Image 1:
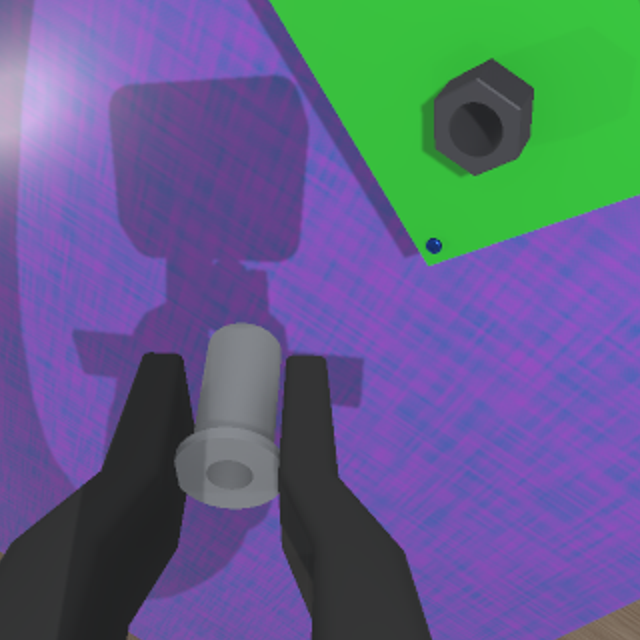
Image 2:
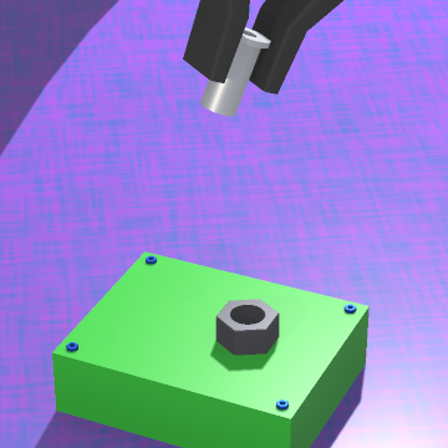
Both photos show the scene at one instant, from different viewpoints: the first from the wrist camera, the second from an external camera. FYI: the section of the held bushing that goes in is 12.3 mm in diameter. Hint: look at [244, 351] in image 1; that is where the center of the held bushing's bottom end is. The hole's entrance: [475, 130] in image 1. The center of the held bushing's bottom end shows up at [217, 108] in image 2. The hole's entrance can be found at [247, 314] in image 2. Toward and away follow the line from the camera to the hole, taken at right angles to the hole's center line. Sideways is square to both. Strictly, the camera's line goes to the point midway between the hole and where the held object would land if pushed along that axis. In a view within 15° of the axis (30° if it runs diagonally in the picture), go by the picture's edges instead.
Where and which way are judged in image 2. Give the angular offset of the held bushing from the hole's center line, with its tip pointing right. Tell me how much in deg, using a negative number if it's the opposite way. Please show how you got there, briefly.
Tip at [217, 108]
20 mm back along its center line: [239, 52]
If it were straight, that would be at [217, 53]
The difference has a component of 21.6 px right
At about 3.08 px/mm, that's 21.6 / 3.08 = 7.0 mm
Its tail end leans asin(7.0 / 20) = 20° that way, so its tip points left
Answer: -20
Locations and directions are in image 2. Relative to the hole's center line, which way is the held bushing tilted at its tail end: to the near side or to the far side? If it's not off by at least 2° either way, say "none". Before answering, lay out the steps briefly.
If it were straight, the held bushing would be seen about 63° from end-on
It's seen about 77° from end-on
Its tail end leans 77 - 63 = 14° to the far side, so its tip points to the near side
Answer: far side
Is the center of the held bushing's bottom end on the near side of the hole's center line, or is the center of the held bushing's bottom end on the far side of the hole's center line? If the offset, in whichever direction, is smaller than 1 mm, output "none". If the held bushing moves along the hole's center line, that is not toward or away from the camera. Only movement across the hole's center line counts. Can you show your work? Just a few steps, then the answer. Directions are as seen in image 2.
Image 2: tip at [217, 108], hole at [247, 314]
Image 1: tip at [244, 351], hole at [475, 130]
Let g be the gap along the axis, d the offset away from image 2's camera, and s the offset to the right in image 2
s ≈ -10.7 mm
In image 2 it looks 68.1 mm out along the axis: 0.83 g + 0.56 d + 0.01 s = 68.1
In image 1 it looks 48.9 mm out along the axis: 0.52 g - 0.85 d + 0.07 s = 48.9
Solving: g = 86.1 mm, d = -5.8 mm
Answer: near side
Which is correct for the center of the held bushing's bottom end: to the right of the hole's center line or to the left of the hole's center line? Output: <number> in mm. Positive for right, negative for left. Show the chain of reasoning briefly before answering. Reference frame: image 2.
Tip at [217, 108], hole at [247, 314]
Gap along the axis ≈ 86.6 mm
Pushed straight in, it lands at [217, 323]
Its miss has a component of 29.7 px left
Scale that way ≈ 2.77 px/mm
Offset = 29.7 / 2.77 = 10.7 mm
Answer: -10.7
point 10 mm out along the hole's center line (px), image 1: [461, 151]
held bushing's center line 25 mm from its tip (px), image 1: [230, 465]
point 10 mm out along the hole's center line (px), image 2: [247, 291]
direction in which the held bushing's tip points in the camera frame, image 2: [-0.32, 0.87, 0.38]
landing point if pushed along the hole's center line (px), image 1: [425, 118]
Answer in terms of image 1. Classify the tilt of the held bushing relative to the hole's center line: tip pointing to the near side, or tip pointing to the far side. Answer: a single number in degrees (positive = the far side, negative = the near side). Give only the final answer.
13
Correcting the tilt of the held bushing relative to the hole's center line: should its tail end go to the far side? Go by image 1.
yes
